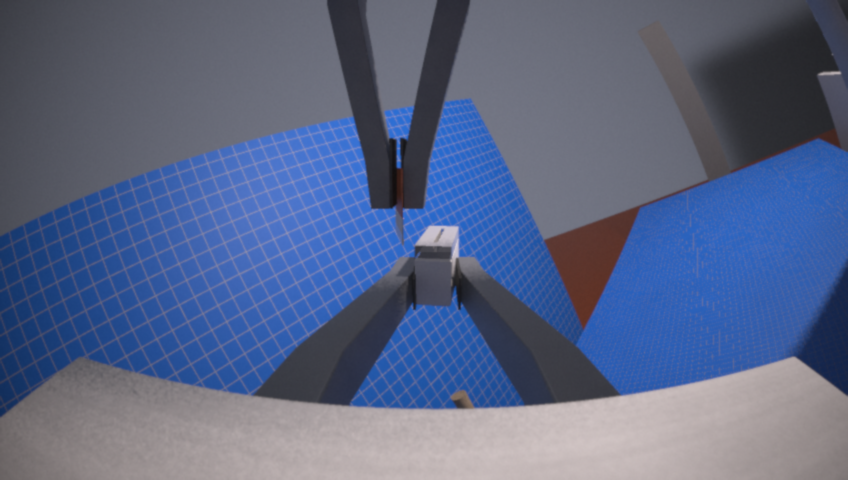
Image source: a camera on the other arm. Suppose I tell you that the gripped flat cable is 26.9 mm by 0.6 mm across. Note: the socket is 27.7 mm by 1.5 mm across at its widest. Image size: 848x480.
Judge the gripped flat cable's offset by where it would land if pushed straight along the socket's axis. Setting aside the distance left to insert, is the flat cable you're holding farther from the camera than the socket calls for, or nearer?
Nearer
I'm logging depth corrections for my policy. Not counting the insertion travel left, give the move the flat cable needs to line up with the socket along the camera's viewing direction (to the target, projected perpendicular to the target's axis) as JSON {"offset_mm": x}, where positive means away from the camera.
{"offset_mm": 6}
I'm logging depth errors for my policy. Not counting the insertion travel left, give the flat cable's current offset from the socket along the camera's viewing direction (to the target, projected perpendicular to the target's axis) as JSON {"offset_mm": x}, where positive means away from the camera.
{"offset_mm": -6}
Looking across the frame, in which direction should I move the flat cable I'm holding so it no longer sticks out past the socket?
To the right.
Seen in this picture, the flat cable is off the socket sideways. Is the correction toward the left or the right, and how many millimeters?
Toward the right, 16 mm
